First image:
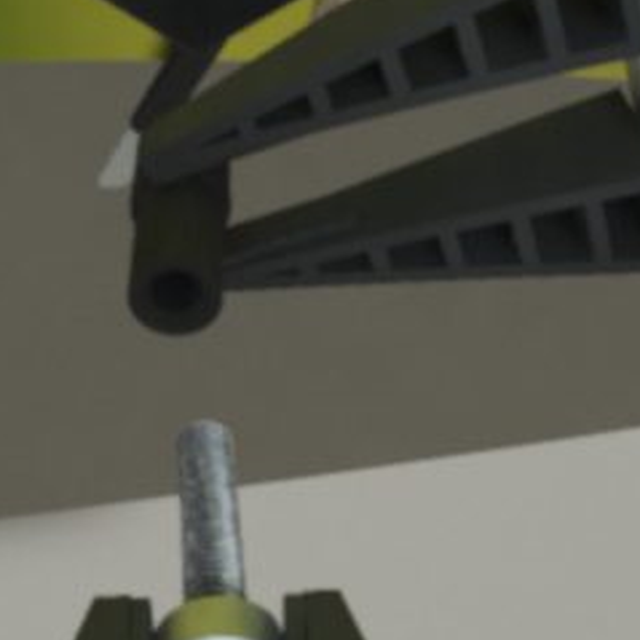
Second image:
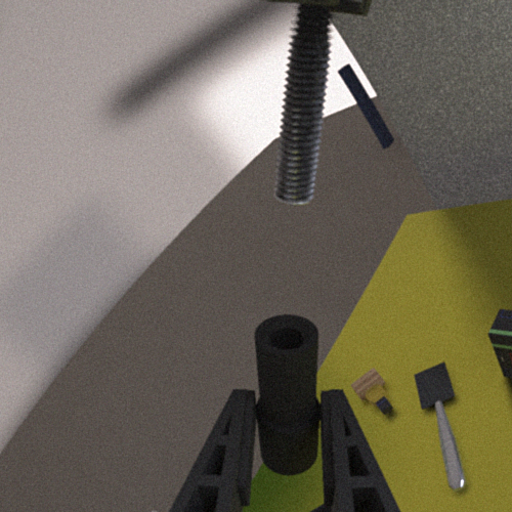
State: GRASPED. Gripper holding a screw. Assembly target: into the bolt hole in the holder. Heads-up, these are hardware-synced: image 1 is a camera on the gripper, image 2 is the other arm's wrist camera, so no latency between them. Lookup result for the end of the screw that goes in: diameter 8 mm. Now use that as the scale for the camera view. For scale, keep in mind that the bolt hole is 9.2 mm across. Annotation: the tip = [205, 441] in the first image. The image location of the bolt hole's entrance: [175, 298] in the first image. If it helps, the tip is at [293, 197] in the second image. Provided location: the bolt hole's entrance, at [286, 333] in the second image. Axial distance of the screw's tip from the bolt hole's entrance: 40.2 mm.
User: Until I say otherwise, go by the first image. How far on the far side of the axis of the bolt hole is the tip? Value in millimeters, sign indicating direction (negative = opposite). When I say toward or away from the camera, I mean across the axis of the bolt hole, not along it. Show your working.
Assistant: The first image: tip at [205, 441], bolt hole at [175, 298]
The second image: tip at [293, 197], bolt hole at [286, 333]
Let g be the gap along the axis, d the offset away from the first image's camera, and s the offset to the right in the first image
s ≈ 5.4 mm
In the first image it looks 20.3 mm out along the axis: 0.6 g + 0.8 d - 0.02 s = 20.3
In the second image it looks 1.8 mm across the axis (right is positive): -0.9 d - 0.44 s = 1.8
Solving: g = 40.2 mm, d = -4.6 mm
Answer: -4.6

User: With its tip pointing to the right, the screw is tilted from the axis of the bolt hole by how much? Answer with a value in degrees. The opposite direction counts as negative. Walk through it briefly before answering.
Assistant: Tip at [205, 441]
30 mm back along its center line: [214, 586]
If it were straight, that would be at [203, 607]
The difference has a component of 9.8 px to the right
At about 8.02 px/mm, that's 9.8 / 8.02 = 1.2 mm
Its rear end leans asin(1.2 / 30) = 2° that way, so its tip points to the left
Answer: -2

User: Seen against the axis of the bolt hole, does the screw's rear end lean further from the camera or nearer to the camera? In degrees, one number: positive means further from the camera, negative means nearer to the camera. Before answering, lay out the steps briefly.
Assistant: Tip at [205, 441]
30 mm back along its center line: [214, 586]
If it were straight, that would be at [203, 607]
The difference has a component of 19.1 px nearer to the camera
At about 4.89 px/mm, that's 19.1 / 4.89 = 3.9 mm
Its rear end leans asin(3.9 / 30) = 7° that way, so its tip points further from the camera
Answer: -7

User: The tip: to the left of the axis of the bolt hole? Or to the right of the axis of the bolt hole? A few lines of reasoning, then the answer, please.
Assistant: Tip at [205, 441], bolt hole at [175, 298]
Gap along the axis ≈ 40.2 mm
Pushed straight in, it lands at [207, 277]
Its miss has a component of 31.4 px to the right
Scale that way ≈ 5.77 px/mm
Offset = 31.4 / 5.77 = 5.4 mm
Answer: Right

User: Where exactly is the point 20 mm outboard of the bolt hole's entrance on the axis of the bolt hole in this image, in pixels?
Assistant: [171, 372]

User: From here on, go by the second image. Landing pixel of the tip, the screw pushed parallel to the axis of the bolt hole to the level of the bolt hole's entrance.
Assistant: [293, 350]

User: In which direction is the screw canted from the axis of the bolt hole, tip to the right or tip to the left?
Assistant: Left

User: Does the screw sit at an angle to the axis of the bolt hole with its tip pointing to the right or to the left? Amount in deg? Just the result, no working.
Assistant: Left, 6°
